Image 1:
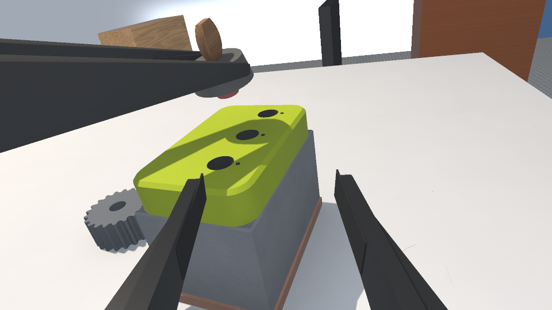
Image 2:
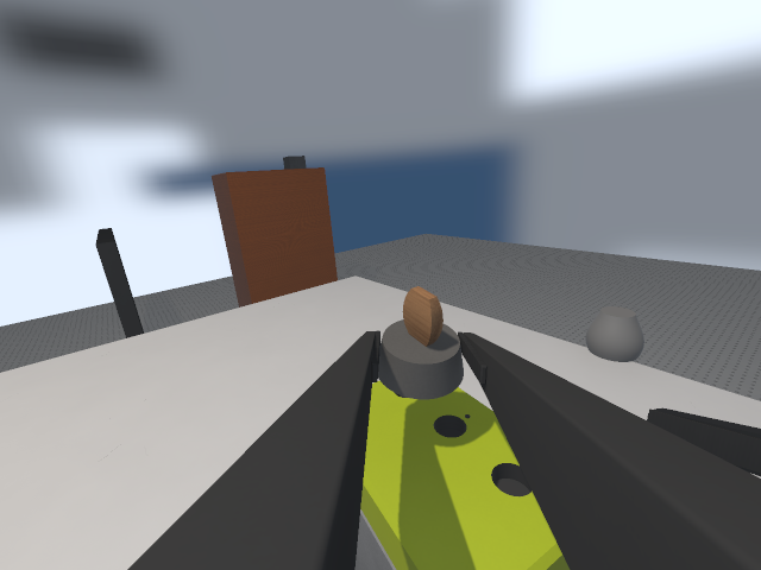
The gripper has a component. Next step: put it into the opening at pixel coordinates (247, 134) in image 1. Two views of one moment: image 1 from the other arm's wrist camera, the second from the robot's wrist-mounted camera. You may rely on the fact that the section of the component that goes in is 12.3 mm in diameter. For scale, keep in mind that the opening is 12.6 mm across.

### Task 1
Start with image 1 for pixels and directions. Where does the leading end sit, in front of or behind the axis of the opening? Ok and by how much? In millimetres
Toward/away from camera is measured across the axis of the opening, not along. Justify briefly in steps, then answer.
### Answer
Image 1: leading end at (228, 93), opening at (247, 134)
Image 2: leading end at (418, 380), opening at (450, 425)
Let g be the gap along the axis, d the offset away from image 1's camera, and s the offset to the right in image 1
s ≈ -5.3 mm
In image 1 it looks 23.3 mm out along the axis: 0.92 g + 0.4 d + 0.01 s = 23.3
In image 2 it looks -11.3 mm across the axis (right is positive): -0.95 d + 0.32 s = -11.3
Solving: g = 21.0 mm, d = 10.1 mm
Answer: 10.1 mm behind

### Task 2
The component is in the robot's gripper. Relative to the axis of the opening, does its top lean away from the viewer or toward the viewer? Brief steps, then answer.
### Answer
If it were straight, the component would be seen about 74° from end-on
It's seen about 66° from end-on
Its top leans 74 - 66 = 8° toward the viewer, so its leading end points away from the viewer
Answer: Toward

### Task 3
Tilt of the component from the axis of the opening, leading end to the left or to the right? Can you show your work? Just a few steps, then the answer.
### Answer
Leading end at (228, 93)
30 mm back along its center line: (207, 36)
If it were straight, that would be at (214, 33)
The difference has a component of 7.1 px to the left
At about 2.12 px/mm, that's 7.1 / 2.12 = 3.3 mm
Its top leans asin(3.3 / 30) = 6° that way, so its leading end points to the right
Answer: Right
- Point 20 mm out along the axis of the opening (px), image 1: (239, 98)
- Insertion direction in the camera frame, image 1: [0.14, 0.87, 0.47]
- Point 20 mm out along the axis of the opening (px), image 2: (449, 381)
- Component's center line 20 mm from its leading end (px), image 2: (421, 336)
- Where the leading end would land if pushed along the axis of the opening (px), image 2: (420, 427)
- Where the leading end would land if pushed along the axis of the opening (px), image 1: (236, 129)
